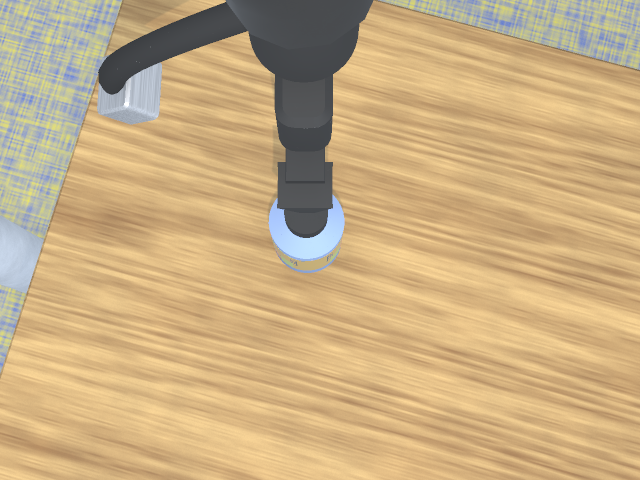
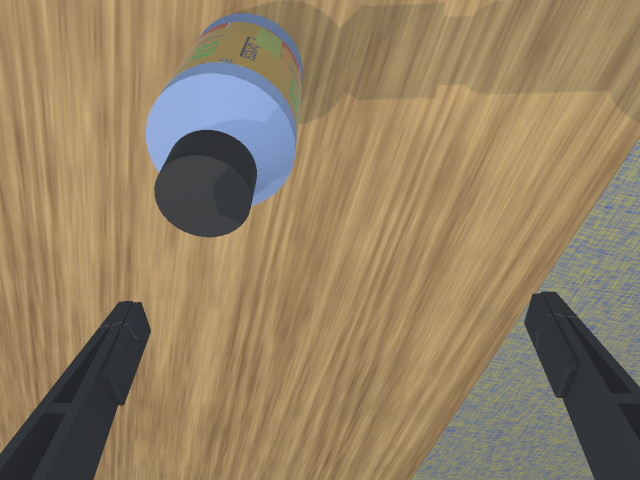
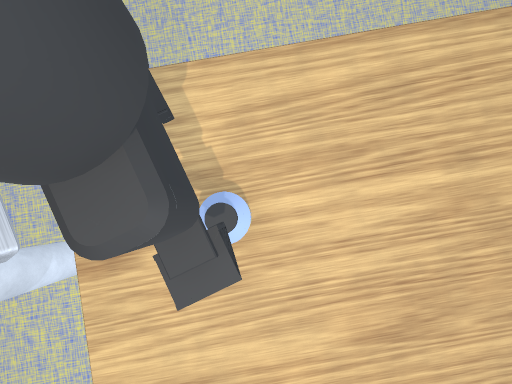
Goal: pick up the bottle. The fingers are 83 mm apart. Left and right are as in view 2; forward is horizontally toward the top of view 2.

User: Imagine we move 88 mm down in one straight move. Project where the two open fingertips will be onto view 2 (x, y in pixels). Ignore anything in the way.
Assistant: (214, 139) and (448, 132)

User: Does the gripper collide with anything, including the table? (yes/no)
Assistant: yes

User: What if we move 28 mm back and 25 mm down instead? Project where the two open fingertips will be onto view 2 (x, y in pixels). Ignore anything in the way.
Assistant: (190, 323) and (475, 317)

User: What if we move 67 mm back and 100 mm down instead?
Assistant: (237, 262) and (420, 258)
